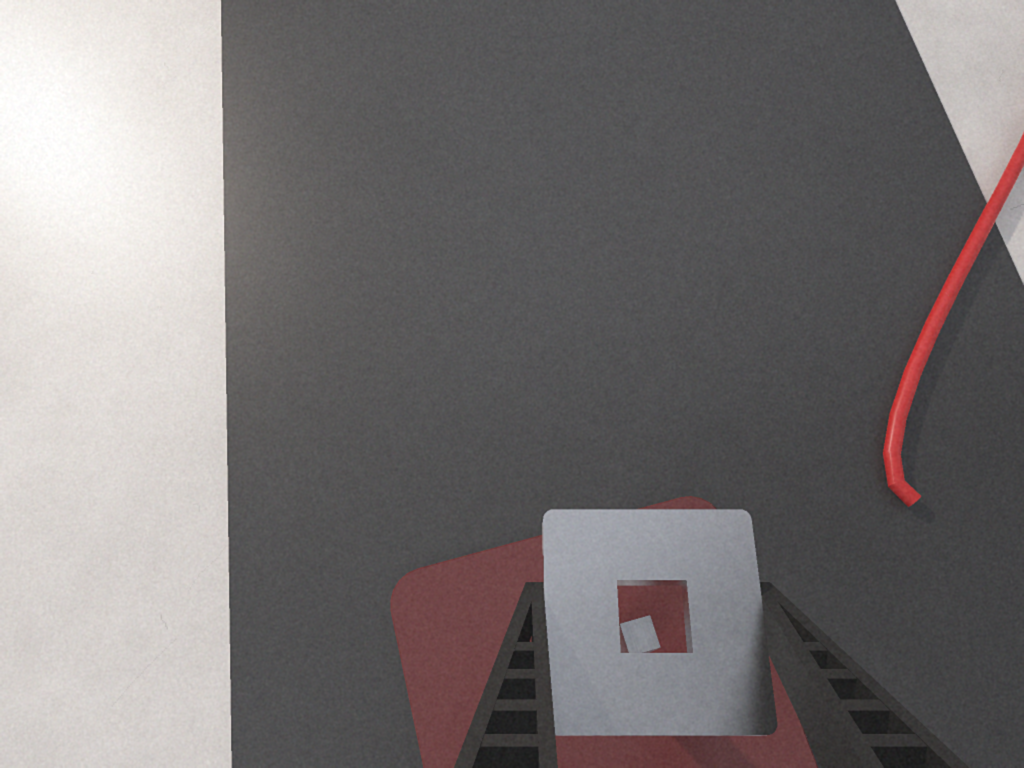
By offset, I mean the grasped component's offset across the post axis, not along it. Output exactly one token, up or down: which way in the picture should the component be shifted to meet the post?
down

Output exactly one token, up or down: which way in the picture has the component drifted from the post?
up

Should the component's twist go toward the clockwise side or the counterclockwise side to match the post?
counterclockwise

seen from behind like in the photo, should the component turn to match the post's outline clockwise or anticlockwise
anticlockwise
